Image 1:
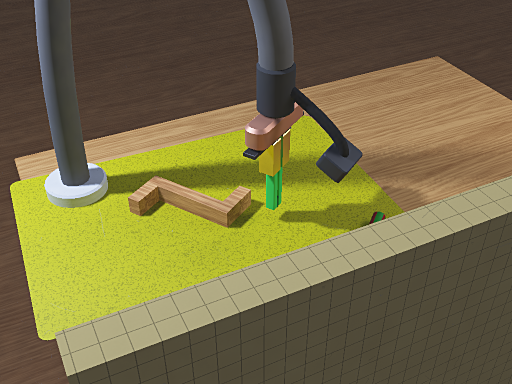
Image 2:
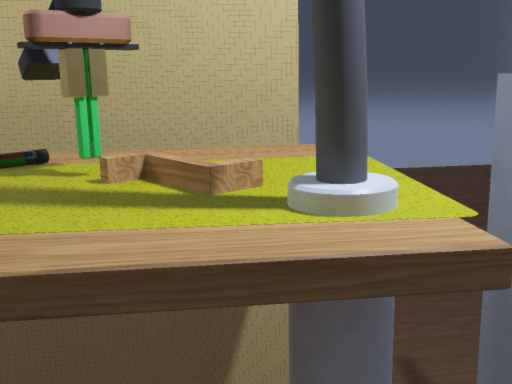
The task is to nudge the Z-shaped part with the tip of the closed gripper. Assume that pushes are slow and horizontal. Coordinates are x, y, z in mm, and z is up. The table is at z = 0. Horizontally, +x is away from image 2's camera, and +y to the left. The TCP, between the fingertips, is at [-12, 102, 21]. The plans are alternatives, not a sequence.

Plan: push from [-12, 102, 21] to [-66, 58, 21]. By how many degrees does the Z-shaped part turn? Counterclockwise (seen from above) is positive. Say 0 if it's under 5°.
9

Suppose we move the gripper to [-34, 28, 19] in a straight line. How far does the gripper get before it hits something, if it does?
About 45 mm

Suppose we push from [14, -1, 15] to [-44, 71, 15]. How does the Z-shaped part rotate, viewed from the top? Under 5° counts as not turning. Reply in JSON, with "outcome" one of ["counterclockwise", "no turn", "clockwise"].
{"outcome": "counterclockwise"}

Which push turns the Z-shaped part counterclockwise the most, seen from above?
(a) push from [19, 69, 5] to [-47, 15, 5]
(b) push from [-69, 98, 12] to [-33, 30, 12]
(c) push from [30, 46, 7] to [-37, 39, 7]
(c)

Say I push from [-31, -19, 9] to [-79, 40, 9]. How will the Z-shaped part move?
It slides, and turns counterclockwise by about 35° (seen from above).

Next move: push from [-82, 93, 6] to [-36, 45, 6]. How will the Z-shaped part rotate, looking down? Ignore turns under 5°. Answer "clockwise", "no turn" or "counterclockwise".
clockwise

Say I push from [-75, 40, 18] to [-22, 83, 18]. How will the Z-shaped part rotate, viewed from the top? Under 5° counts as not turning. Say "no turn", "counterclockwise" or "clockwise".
clockwise

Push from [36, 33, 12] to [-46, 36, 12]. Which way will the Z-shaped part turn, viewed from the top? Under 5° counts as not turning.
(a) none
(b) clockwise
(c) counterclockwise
c

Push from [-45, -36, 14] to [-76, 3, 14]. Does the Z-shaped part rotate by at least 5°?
No

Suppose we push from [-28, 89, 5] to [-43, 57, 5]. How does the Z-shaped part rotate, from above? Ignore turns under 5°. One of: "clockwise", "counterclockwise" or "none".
none
